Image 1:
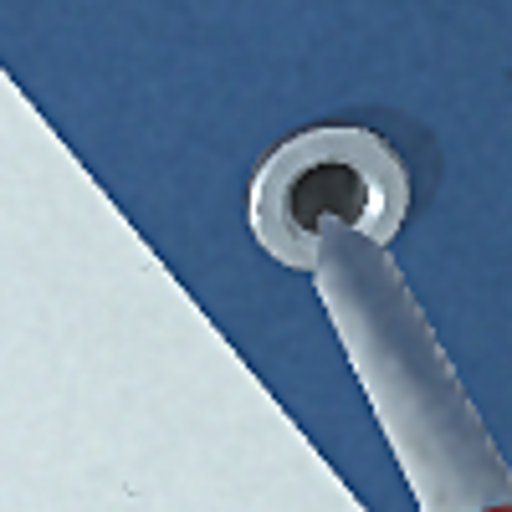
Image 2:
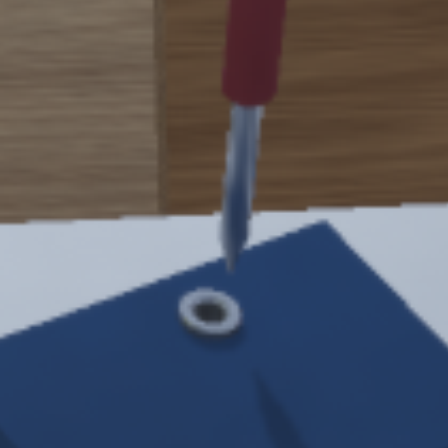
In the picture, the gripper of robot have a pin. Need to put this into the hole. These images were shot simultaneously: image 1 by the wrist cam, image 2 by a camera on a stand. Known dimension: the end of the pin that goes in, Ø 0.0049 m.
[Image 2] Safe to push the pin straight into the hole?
No. Swing the pin's back end 5° right, pivoting on its tip. Move the pin 2 mm left and 3 mm closer to the camera. Then push it straight in.
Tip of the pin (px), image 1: [326, 216]
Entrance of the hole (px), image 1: [331, 203]
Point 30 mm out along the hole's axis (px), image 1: [469, 412]
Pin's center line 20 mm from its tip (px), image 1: [410, 382]
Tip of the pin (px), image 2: [230, 271]
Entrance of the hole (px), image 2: [210, 309]
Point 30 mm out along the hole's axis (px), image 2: [240, 172]
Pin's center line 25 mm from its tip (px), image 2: [242, 153]
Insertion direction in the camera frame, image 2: [-0.13, 0.60, 0.79]
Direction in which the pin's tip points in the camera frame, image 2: [-0.05, 0.62, 0.79]
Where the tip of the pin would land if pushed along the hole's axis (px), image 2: [223, 302]
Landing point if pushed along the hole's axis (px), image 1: [299, 175]
